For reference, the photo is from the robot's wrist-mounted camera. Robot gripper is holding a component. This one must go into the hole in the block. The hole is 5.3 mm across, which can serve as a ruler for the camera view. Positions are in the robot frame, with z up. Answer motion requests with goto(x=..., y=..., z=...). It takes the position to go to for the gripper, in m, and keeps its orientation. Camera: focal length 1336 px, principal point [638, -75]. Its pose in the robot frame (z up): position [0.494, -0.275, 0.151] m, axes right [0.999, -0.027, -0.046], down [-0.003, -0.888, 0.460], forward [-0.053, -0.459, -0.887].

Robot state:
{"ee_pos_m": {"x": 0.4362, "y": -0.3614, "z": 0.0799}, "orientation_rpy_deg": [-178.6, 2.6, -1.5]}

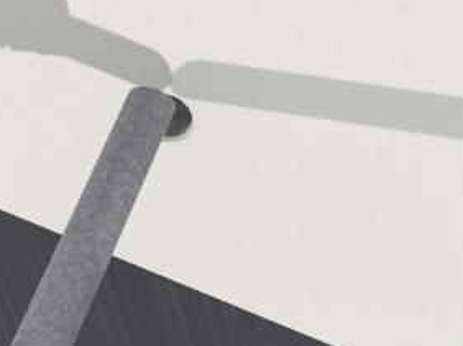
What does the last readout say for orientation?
[-178.6, 2.6, -1.5]
